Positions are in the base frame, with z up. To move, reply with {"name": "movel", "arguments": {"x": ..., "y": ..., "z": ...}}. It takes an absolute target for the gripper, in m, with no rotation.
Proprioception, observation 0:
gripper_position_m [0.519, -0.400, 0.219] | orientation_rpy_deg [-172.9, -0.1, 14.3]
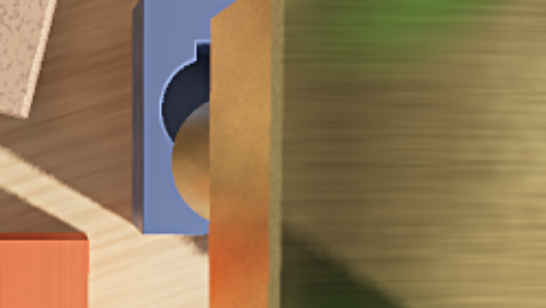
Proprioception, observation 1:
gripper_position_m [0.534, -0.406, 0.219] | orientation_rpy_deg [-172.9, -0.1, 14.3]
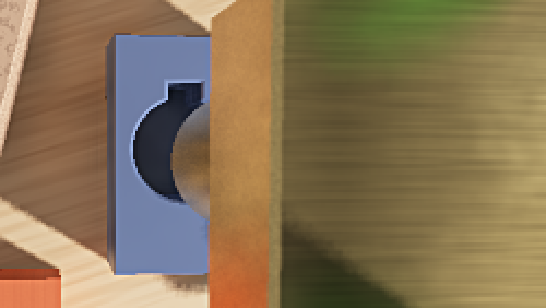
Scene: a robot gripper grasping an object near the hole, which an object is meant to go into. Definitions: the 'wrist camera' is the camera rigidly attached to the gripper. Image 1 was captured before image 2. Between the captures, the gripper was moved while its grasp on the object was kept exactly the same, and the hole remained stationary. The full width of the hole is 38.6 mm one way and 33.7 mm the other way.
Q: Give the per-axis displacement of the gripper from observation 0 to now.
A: [0.015, -0.006, 0.000]
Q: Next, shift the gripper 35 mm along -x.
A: {"name": "movel", "arguments": {"x": 0.499, "y": -0.406, "z": 0.219}}
